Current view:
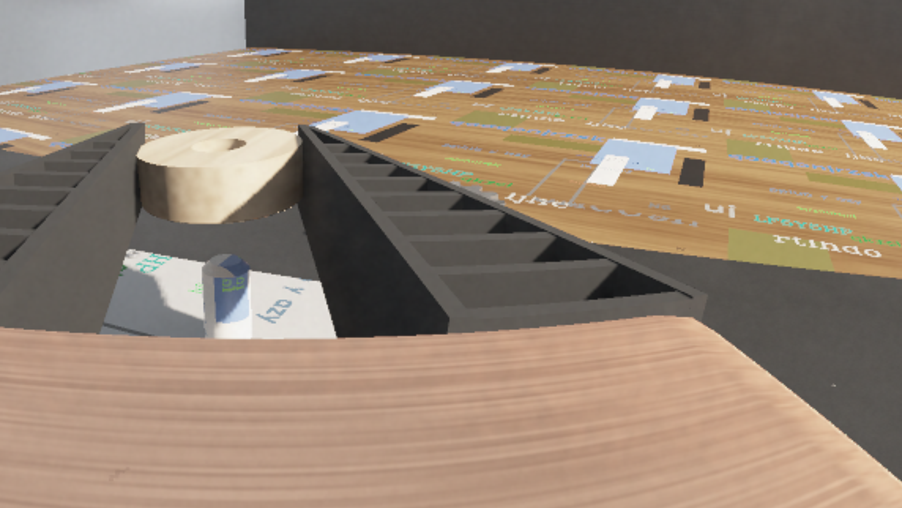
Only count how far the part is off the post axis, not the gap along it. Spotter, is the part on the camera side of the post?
Yes

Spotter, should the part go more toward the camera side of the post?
No

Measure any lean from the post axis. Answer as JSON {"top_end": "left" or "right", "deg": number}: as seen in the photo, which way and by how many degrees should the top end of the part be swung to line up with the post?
{"top_end": "right", "deg": 2}

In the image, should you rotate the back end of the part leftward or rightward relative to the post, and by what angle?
Rightward, 2°
